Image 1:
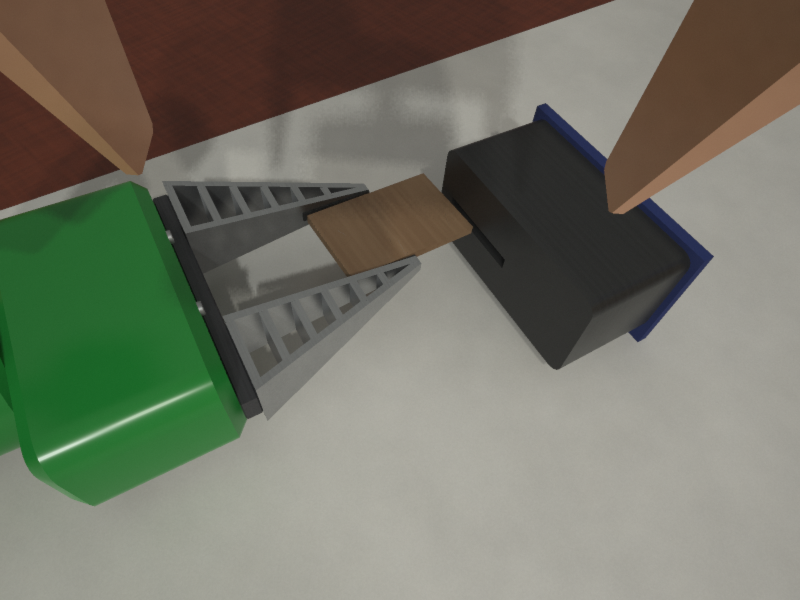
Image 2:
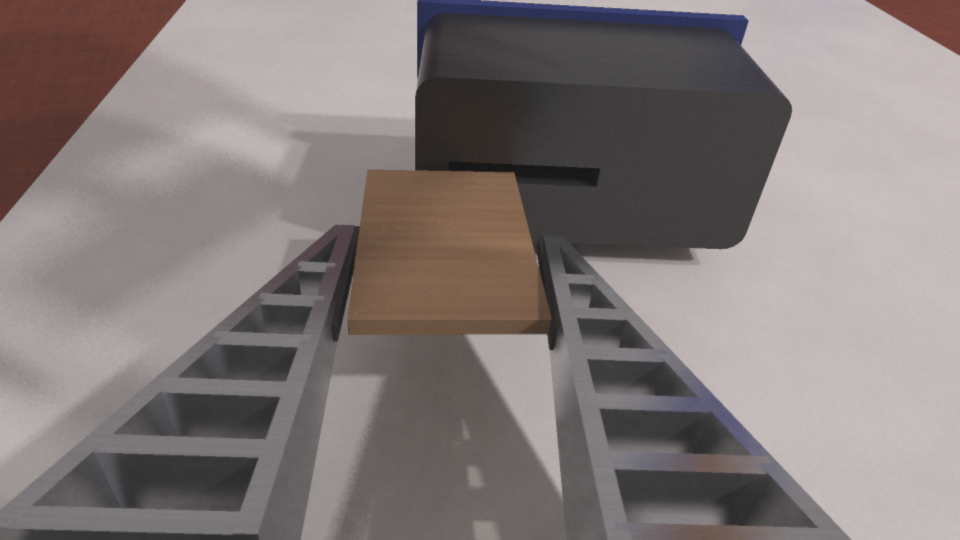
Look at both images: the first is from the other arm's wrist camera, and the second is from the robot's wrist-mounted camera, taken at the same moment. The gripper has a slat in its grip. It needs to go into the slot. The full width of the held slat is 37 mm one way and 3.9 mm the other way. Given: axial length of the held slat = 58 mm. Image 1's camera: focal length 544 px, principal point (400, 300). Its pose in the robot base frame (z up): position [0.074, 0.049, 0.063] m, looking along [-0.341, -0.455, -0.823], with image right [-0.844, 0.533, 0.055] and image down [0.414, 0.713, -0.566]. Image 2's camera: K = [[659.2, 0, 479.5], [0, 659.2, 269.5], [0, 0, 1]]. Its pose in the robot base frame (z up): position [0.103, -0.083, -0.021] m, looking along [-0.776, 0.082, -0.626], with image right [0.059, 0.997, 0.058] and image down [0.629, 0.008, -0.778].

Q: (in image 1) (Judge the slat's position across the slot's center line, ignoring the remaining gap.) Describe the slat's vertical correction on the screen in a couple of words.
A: Move it down
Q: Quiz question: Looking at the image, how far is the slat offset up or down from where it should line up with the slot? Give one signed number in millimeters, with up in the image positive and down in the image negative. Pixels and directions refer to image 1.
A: +16.3 mm
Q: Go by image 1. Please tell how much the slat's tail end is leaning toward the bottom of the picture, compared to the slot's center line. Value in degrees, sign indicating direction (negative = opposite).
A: 1
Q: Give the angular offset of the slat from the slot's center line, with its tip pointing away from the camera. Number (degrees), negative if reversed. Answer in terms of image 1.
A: 5
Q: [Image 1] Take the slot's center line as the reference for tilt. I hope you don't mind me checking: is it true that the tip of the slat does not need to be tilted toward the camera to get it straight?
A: No
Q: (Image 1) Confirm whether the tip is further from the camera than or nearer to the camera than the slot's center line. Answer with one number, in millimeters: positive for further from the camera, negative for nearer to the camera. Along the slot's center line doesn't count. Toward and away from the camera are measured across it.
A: 13.3
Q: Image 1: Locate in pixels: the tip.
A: (446, 202)
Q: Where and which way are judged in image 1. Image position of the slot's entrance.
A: (476, 231)
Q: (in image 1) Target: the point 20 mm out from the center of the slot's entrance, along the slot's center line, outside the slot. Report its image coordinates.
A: (436, 248)
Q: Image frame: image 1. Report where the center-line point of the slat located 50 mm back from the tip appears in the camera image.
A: (347, 241)
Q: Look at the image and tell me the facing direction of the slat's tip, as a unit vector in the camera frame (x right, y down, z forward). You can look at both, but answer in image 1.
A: [0.83, -0.39, 0.39]
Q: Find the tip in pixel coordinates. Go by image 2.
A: (441, 177)
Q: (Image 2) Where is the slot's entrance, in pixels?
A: (523, 174)
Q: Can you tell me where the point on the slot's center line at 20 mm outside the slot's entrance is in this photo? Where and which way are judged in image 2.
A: (528, 218)
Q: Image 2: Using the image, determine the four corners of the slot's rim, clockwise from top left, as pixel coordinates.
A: (448, 161), (600, 168), (596, 187), (447, 180)
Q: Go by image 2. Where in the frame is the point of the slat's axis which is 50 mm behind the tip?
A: (448, 299)
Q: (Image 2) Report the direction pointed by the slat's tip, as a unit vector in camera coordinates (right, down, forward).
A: [-0.08, -0.58, 0.81]
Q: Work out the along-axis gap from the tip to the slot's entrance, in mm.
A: 1.4 mm
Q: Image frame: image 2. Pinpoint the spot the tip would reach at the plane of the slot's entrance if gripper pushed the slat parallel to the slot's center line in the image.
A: (441, 174)
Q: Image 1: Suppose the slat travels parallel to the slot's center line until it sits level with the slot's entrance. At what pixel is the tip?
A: (449, 201)
